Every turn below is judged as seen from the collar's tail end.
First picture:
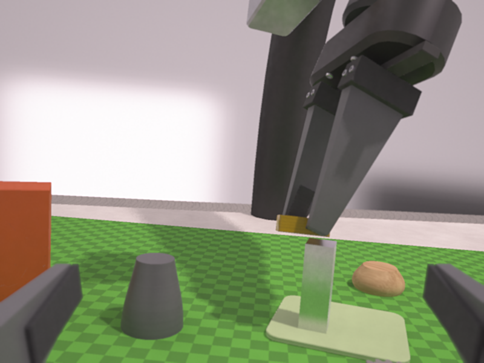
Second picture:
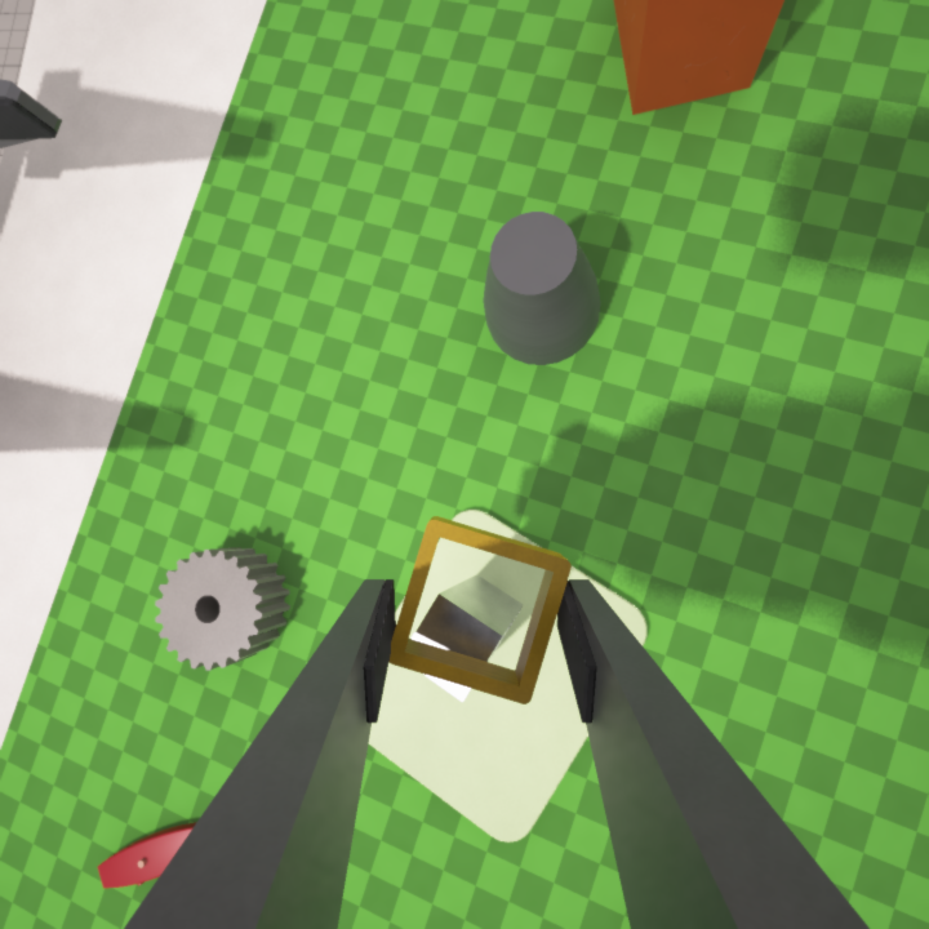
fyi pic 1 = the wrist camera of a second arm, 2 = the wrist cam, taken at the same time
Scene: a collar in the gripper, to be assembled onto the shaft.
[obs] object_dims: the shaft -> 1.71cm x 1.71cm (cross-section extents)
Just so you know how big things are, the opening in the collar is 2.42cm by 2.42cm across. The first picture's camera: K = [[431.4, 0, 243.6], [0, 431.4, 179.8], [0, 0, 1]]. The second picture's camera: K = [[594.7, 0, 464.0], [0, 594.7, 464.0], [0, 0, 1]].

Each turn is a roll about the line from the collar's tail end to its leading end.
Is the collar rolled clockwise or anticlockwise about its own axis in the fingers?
Clockwise
